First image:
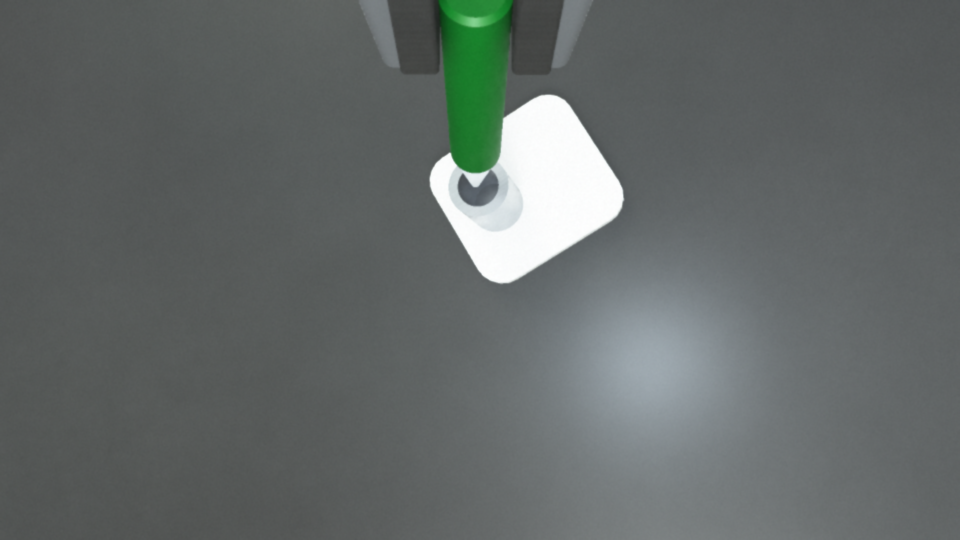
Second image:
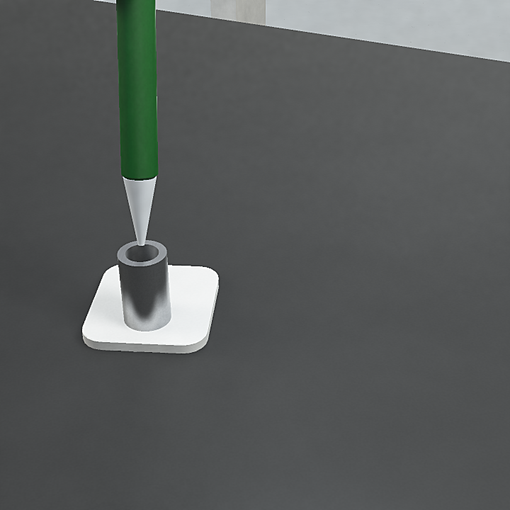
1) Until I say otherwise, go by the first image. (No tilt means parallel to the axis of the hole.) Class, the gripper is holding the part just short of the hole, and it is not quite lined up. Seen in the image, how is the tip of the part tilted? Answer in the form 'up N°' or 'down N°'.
down 6°
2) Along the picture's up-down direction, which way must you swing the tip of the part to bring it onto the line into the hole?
Upward
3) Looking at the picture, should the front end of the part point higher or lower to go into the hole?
higher
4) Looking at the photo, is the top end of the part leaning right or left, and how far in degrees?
Right, 12°
